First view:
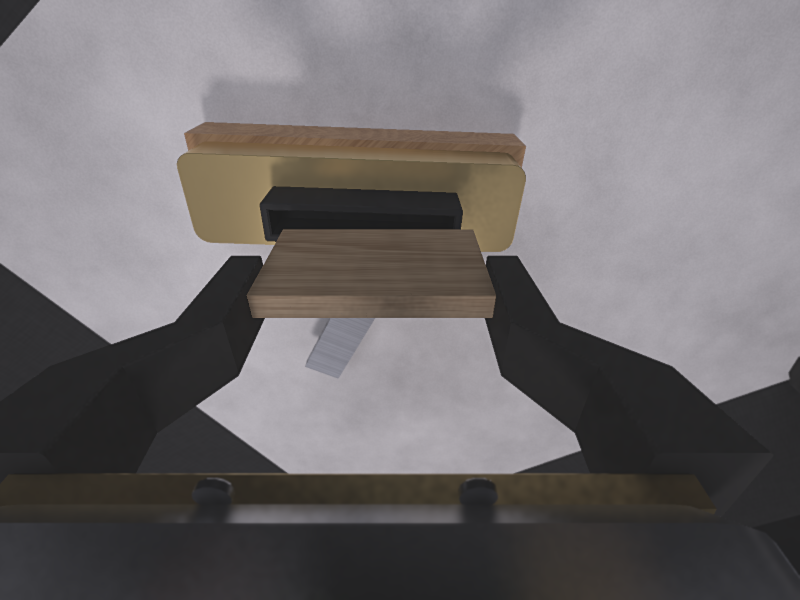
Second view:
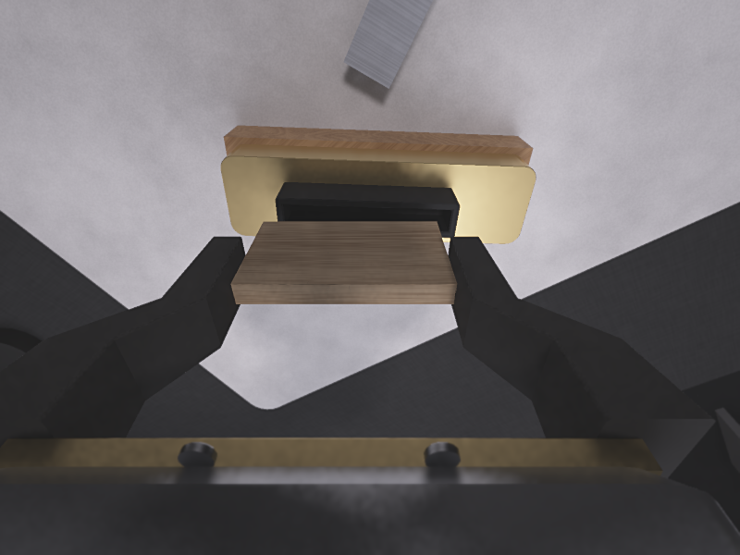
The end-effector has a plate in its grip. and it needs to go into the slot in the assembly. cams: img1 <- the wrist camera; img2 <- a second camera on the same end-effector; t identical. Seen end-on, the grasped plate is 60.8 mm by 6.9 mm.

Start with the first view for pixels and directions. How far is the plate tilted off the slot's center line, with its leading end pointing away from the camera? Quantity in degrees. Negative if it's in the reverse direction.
0
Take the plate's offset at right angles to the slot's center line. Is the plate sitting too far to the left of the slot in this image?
No
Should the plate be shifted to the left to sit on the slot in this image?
Yes
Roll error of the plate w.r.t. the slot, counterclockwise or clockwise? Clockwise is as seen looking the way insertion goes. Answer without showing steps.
Counterclockwise
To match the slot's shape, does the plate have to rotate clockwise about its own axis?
Yes
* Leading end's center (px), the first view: (378, 239)
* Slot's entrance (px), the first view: (361, 226)
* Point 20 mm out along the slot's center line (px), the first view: (356, 253)
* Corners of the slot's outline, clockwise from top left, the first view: (267, 210), (454, 217), (451, 241), (271, 235)
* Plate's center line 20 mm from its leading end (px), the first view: (375, 270)
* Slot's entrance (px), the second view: (367, 219)
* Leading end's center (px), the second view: (350, 229)
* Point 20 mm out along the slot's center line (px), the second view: (367, 245)
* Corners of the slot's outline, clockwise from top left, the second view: (282, 205), (452, 210), (448, 232), (285, 227)
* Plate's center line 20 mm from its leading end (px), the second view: (347, 259)
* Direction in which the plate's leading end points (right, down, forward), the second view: [0.00, -0.57, 0.82]
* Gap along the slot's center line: 9.4 mm
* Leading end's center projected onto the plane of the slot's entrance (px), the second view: (351, 218)
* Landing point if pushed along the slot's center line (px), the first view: (379, 226)
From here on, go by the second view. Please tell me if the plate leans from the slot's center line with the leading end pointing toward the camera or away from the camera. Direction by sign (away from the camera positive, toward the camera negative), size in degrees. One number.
0
